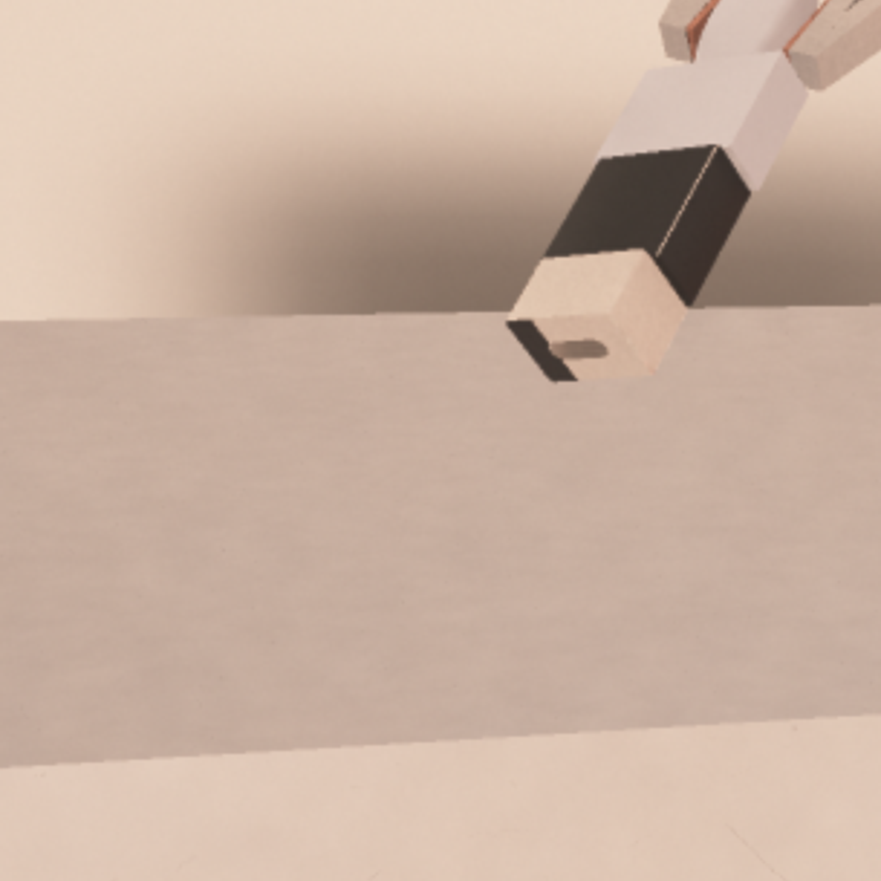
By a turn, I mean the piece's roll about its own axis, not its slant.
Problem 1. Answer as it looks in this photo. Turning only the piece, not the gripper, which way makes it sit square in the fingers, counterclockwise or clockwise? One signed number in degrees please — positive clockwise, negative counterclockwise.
16
